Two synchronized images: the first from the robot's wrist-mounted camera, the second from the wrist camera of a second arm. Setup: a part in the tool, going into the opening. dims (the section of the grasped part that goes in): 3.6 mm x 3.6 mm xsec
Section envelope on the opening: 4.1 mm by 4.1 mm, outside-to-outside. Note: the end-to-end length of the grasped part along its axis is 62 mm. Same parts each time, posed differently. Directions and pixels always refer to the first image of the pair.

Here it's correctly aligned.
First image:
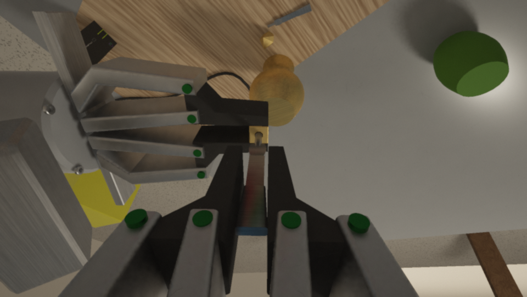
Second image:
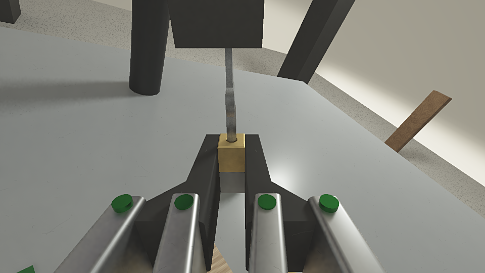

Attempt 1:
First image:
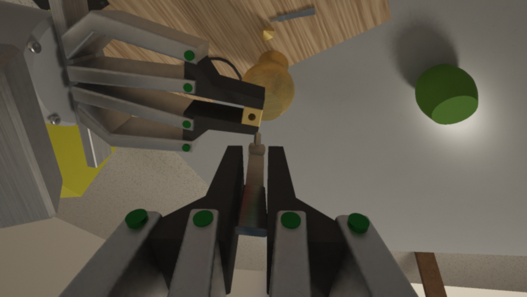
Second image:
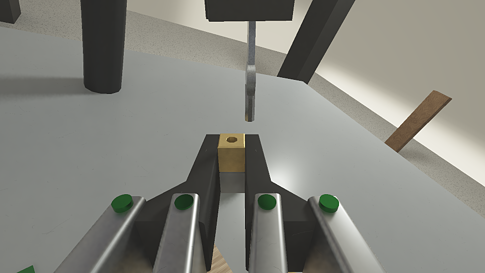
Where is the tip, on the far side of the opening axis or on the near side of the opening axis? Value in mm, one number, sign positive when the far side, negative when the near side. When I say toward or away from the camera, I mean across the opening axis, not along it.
7.1
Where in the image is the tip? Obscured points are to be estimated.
(257, 135)
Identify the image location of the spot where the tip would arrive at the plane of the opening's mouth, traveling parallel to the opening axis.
(258, 130)
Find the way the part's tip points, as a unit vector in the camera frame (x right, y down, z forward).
[0.01, -0.51, 0.86]

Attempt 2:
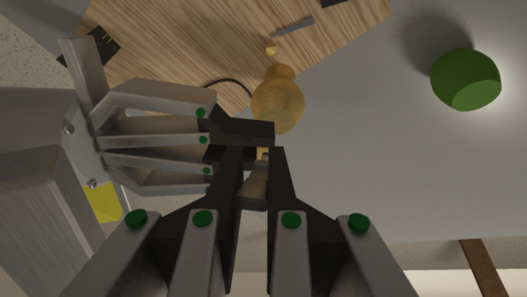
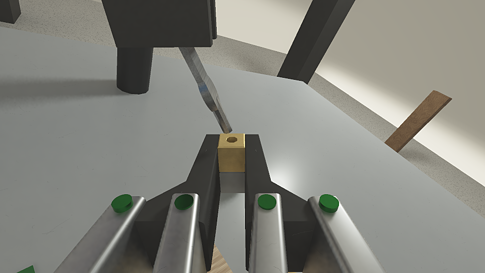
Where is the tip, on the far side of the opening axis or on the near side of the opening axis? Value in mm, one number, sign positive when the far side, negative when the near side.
-1.2
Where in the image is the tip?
(264, 157)
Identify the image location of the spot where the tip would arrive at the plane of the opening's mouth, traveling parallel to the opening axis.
(265, 153)
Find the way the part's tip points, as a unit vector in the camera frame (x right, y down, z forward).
[0.07, -0.17, 0.98]

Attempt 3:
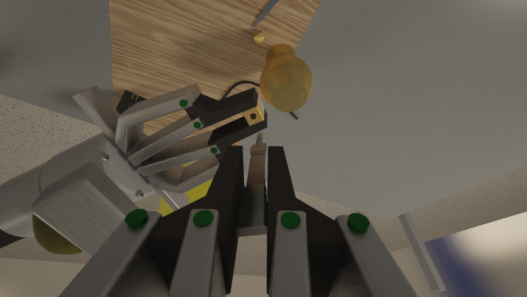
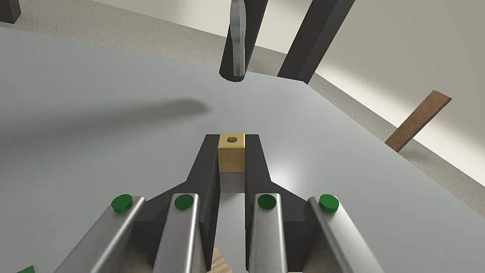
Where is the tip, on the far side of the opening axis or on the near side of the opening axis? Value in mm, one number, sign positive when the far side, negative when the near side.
0.2
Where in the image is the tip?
(260, 135)
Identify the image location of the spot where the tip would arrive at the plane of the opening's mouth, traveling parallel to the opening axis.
(261, 117)
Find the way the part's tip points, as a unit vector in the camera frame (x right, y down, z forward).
[0.03, -0.51, 0.86]

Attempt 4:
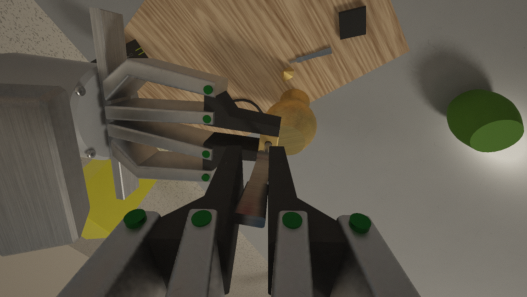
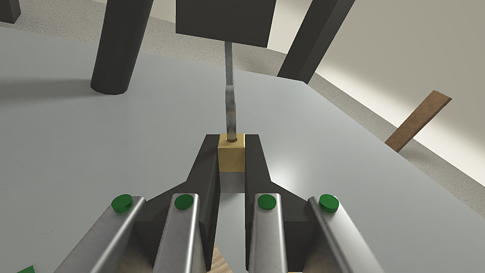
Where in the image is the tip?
(268, 145)
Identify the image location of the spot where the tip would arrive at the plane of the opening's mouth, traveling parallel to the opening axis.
(268, 144)
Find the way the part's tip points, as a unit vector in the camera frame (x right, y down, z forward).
[0.11, -0.36, 0.93]
